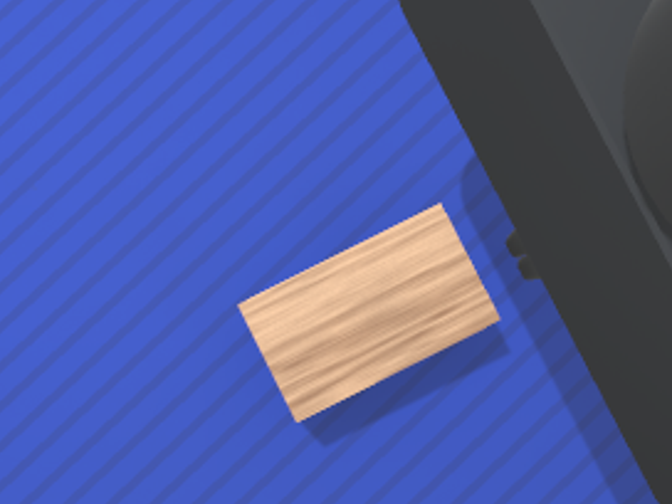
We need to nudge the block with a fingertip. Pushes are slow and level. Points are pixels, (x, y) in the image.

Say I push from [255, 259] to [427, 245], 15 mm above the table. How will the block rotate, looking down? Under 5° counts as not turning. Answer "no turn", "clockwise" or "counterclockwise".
clockwise
